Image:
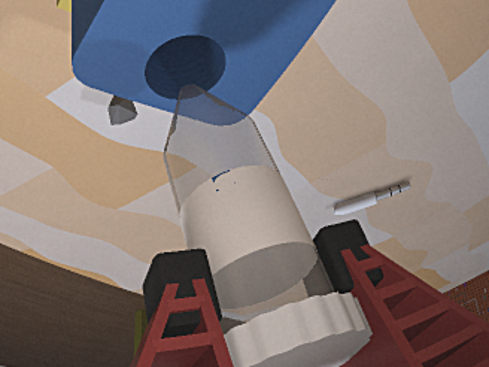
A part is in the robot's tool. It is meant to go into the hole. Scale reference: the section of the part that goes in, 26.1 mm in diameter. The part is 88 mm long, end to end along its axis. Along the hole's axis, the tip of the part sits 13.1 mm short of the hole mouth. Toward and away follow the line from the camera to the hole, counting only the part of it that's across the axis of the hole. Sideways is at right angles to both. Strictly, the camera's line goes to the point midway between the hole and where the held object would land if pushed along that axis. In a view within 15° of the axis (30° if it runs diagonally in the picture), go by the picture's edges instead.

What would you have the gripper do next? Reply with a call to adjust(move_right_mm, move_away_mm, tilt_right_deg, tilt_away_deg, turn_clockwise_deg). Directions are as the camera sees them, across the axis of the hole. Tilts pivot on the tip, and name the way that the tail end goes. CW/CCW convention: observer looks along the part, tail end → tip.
adjust(0.9, 2.0, -5, 2, 0)
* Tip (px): [189, 92]
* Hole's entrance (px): [185, 68]
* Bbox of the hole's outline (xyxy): [144, 34, 225, 99]
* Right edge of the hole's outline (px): [225, 56]
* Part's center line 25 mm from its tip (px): [212, 150]
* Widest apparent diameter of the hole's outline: 83 px
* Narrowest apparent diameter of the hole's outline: 62 px
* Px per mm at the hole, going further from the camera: 2.3
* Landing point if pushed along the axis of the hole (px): [181, 65]
